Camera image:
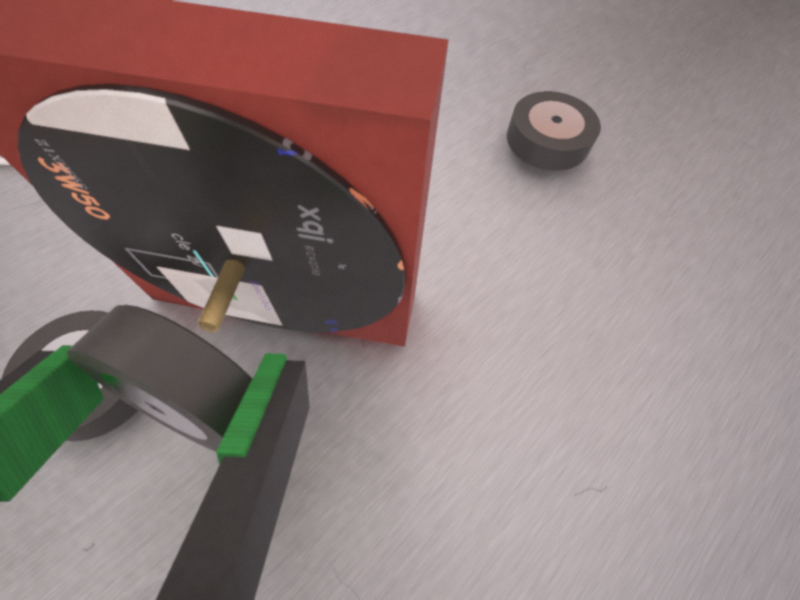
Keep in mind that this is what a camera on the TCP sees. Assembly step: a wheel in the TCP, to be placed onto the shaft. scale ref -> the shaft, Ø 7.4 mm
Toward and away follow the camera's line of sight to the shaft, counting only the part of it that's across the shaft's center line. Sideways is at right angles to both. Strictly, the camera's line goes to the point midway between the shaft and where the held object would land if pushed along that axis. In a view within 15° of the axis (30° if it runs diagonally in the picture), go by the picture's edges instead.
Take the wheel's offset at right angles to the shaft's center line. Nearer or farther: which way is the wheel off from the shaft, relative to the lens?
Nearer
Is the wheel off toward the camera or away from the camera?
toward the camera
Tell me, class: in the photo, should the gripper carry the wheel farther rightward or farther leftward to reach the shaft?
It should carry it farther leftward.
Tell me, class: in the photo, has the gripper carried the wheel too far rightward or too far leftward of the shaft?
It has carried it too far rightward.
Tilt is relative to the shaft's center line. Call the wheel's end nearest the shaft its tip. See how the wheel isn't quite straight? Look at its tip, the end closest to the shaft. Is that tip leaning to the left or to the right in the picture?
Right
